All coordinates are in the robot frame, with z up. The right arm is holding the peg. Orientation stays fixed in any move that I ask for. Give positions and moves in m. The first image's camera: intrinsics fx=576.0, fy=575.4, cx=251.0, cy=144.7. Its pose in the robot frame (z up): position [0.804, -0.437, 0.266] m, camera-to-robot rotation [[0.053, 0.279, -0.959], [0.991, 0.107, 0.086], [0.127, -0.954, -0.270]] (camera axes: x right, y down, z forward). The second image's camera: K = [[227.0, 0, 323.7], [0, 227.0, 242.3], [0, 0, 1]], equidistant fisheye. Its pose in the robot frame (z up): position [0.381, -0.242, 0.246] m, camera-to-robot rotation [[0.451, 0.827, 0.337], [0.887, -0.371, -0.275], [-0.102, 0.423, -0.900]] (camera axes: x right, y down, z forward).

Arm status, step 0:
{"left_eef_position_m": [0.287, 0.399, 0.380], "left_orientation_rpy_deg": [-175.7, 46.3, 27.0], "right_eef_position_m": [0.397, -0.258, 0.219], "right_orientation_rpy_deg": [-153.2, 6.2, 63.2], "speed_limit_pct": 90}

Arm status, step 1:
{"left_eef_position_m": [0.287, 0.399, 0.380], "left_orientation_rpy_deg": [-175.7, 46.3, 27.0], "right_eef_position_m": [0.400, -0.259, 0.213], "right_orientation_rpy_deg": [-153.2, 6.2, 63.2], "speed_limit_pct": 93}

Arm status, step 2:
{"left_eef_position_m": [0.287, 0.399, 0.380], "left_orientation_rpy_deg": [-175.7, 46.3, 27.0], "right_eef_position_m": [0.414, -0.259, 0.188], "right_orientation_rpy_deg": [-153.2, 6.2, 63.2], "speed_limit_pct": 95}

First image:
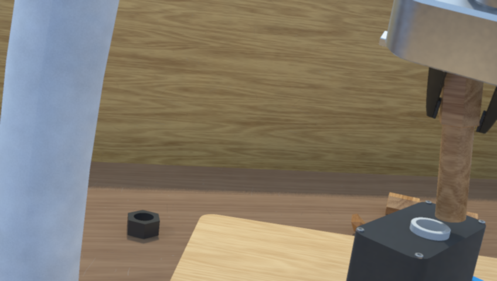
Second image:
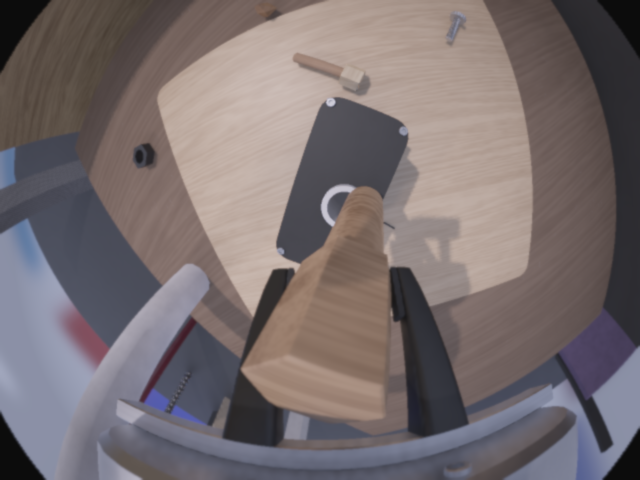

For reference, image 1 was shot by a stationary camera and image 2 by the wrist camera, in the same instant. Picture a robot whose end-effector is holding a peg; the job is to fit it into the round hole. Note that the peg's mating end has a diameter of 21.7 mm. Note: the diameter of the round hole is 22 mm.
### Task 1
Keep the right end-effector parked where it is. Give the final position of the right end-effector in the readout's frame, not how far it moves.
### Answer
[0.414, -0.259, 0.188]
